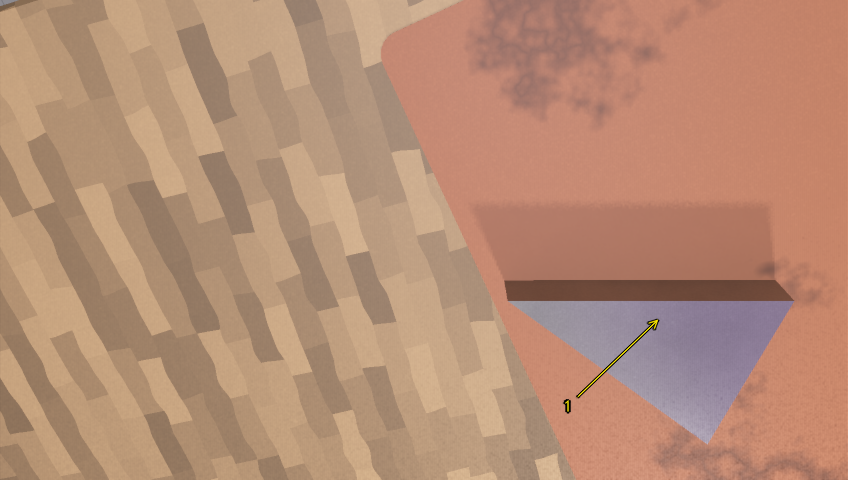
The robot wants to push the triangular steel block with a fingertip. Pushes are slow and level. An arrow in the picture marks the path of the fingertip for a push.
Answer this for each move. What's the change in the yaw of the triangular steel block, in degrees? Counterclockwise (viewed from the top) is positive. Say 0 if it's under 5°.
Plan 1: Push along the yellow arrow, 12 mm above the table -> -29
